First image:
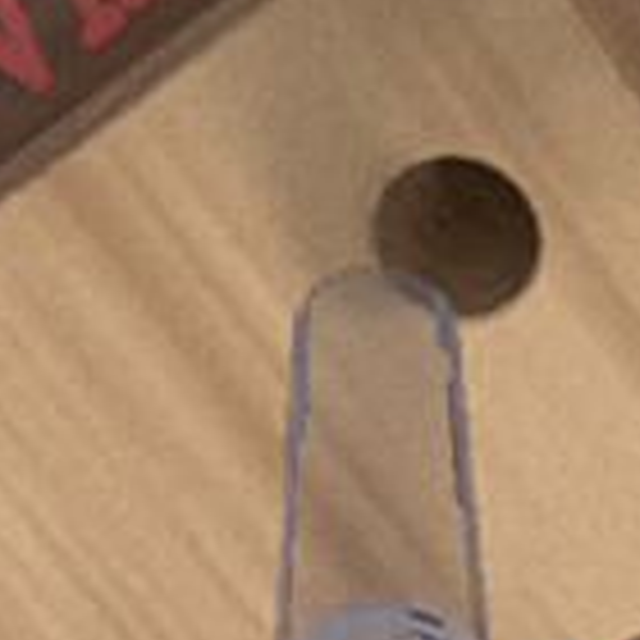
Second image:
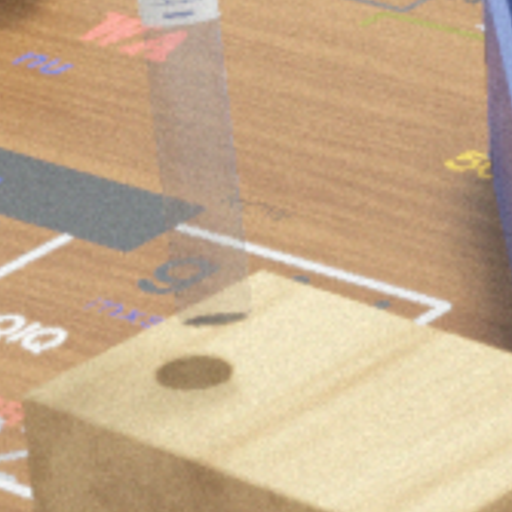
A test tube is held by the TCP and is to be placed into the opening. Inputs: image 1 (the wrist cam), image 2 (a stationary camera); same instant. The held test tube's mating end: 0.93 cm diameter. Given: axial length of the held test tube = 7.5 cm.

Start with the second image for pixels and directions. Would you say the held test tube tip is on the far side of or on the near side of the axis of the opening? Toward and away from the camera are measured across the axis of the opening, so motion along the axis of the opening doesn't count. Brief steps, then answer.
The second image: tip at (215, 319), opening at (193, 370)
The first image: tip at (374, 336), opening at (454, 240)
Let g be the gap along the axis, d the offset away from the second image's camera, and s the offset to the right in the second image
s ≈ 3.2 mm
In the second image it looks 6.0 mm out along the axis: 0.9 g + 0.44 d = 6.0
In the first image it looks -0.9 mm across the axis (right is positive): 0.93 d + 0.38 s = -0.9
Solving: g = 7.8 mm, d = -2.3 mm
Answer: near side
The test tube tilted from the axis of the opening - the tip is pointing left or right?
right
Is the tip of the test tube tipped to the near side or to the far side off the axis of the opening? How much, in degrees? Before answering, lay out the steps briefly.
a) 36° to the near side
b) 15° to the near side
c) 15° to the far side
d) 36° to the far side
If it were straight, the test tube would be seen about 64° from end-on
It's seen about 79° from end-on
Its back end leans 79 - 64 = 15° to the far side, so its tip points to the near side
Answer: b
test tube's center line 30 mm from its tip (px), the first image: (381, 610)
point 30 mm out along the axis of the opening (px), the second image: (175, 148)
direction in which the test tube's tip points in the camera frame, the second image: [0.11, 0.97, 0.20]
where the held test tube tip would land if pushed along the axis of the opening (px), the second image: (220, 377)
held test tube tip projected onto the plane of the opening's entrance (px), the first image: (409, 282)
